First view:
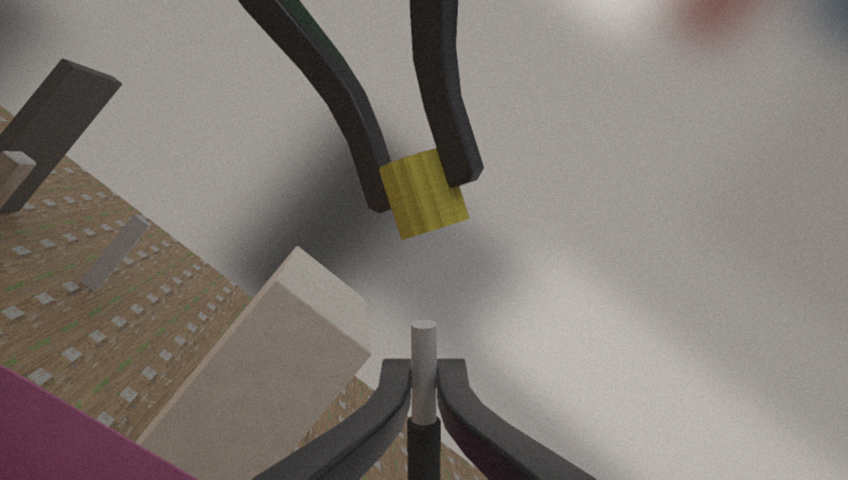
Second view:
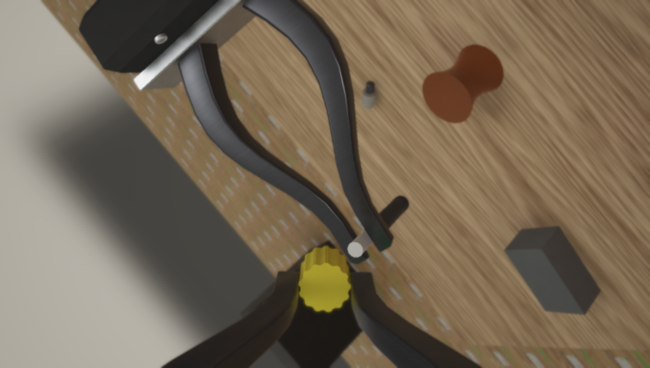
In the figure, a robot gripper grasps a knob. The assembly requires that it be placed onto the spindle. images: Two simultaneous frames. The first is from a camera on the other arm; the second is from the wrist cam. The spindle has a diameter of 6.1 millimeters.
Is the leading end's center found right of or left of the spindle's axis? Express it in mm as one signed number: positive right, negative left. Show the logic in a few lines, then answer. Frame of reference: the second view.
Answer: Leading end at (324, 268), spindle at (355, 249)
Gap along the axis ≈ 23.2 mm
Pushed straight on, it lands at (346, 247)
Its miss has a component of 8.6 px left
Scale that way ≈ 2.51 px/mm
Offset = 8.6 / 2.51 = 3.4 mm
Answer: -3.4

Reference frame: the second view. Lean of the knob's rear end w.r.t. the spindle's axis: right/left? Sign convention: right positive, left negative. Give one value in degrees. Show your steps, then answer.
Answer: Leading end at (324, 268)
10 mm back along its center line: (324, 279)
If it were straight, that would be at (313, 279)
The difference has a component of 10.4 px right
At about 2.92 px/mm, that's 10.4 / 2.92 = 3.6 mm
Its rear end leans asin(3.6 / 10) = 21° that way, so its leading end points left
Answer: 21

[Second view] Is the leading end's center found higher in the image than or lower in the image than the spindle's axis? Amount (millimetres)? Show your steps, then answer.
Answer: Leading end at (324, 268), spindle at (355, 249)
Gap along the axis ≈ 23.2 mm
Pushed straight on, it lands at (346, 247)
Its miss has a component of 0.9 px up in the image
Scale that way ≈ 2.5 px/mm
Offset = 0.9 / 2.5 = 0.4 mm
Answer: higher, 0.4 mm
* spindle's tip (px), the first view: (424, 324)
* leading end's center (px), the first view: (435, 229)
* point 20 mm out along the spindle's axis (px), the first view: (424, 241)
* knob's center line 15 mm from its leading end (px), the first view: (415, 165)
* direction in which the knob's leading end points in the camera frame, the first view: [0.30, 0.95, 0.02]
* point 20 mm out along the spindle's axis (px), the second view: (337, 267)
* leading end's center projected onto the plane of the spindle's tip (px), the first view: (435, 327)

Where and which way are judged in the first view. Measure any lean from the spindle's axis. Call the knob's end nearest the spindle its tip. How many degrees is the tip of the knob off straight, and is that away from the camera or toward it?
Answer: 11°, toward the camera

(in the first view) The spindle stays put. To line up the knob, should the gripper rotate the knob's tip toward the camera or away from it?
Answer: Rotate the tip 11° away from the camera.

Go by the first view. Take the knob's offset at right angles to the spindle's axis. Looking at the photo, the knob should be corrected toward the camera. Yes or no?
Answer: No
